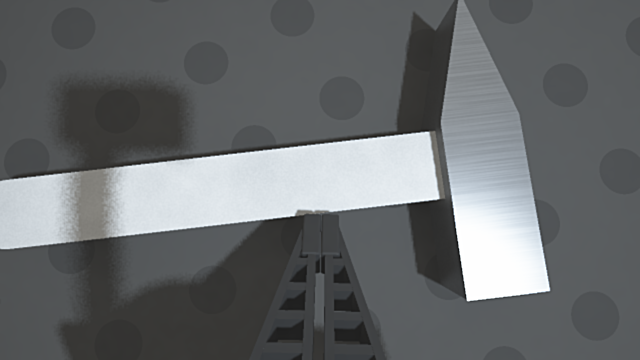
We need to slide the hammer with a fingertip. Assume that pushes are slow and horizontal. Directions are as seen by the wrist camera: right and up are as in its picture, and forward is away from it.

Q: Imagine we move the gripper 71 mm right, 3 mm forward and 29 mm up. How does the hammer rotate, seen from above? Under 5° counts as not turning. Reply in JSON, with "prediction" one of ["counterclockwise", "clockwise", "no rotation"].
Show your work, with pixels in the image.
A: The push goes from [321, 224] to [496, 152].
In the image, it goes mostly right.
The center of mass is at [448, 174]. Projected to the push's height, it's at [458, 170].
The push's line passes through the center of mass.
Pushing right, through the center of mass, slides it with almost no turn.
Answer: {"prediction": "no rotation"}

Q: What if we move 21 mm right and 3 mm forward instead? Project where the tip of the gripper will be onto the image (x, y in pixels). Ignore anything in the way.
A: [373, 223]

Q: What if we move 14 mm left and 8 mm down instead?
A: [287, 243]
